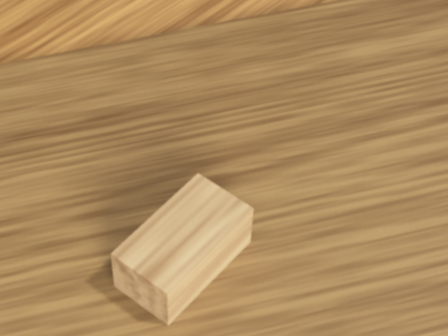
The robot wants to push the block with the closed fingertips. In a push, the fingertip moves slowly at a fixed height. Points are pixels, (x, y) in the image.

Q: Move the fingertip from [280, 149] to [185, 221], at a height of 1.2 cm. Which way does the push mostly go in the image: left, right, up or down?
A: left

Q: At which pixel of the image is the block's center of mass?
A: [183, 247]

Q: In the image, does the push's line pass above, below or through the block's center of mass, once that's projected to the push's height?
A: Above it

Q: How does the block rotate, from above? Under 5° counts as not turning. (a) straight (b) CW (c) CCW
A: c
